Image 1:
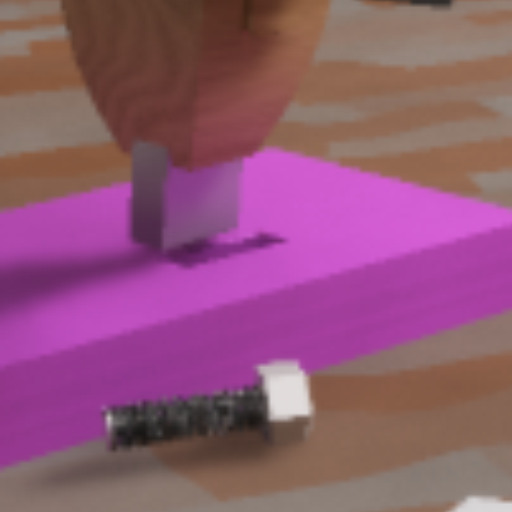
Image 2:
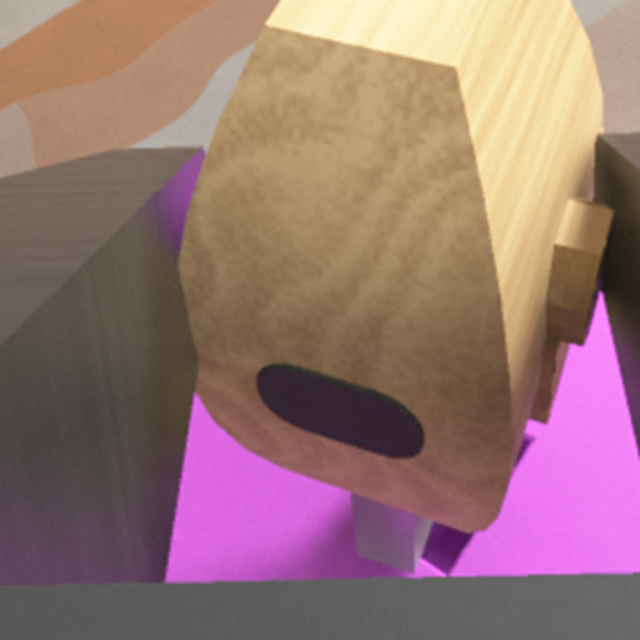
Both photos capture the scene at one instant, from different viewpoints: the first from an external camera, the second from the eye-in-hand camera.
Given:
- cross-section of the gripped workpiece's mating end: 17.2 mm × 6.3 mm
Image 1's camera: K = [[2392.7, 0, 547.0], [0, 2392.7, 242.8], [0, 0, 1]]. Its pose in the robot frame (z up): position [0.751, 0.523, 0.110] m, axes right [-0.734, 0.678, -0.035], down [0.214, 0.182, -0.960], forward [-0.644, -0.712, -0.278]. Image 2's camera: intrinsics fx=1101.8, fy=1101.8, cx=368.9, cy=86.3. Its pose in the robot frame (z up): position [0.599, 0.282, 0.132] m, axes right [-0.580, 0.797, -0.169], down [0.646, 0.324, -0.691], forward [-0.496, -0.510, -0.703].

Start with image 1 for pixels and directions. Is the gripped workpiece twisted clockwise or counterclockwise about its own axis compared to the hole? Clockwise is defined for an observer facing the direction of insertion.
counterclockwise
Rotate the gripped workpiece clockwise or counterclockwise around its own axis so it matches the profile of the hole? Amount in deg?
clockwise, 16°
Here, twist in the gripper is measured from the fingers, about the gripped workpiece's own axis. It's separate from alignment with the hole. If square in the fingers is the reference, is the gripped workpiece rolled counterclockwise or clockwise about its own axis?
clockwise
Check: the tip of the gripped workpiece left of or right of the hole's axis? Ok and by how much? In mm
left, 6 mm
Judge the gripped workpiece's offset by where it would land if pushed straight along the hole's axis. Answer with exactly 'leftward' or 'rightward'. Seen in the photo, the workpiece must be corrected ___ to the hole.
rightward
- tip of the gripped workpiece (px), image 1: [184, 235]
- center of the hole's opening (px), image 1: [223, 249]
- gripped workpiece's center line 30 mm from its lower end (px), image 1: [195, 33]
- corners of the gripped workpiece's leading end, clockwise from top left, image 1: [131, 241], [204, 220], [235, 229], [163, 250]
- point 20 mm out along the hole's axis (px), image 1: [213, 115]
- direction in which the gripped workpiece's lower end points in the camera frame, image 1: [-0.10, 0.96, 0.28]
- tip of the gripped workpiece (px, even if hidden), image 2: [412, 493]
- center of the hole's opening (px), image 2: [464, 488]
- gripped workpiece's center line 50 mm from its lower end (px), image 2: [404, 196]
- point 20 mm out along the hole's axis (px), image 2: [442, 400]
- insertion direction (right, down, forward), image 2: [0.17, 0.69, 0.70]
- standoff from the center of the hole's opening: 2 mm
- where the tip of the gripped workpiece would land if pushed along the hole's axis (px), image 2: [415, 502]
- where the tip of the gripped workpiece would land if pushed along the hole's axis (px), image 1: [185, 250]
